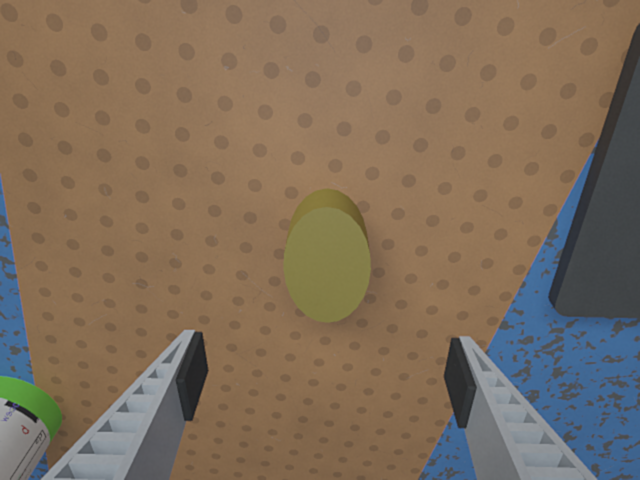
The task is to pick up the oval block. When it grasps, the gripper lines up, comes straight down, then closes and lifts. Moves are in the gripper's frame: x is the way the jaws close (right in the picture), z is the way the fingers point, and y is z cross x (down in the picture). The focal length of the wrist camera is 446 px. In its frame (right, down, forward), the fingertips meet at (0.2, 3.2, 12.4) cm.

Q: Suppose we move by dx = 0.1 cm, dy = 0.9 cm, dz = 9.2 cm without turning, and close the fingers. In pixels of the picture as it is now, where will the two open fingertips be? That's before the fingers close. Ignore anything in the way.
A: (258, 225) and (401, 228)

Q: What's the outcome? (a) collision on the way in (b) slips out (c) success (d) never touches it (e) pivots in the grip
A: c
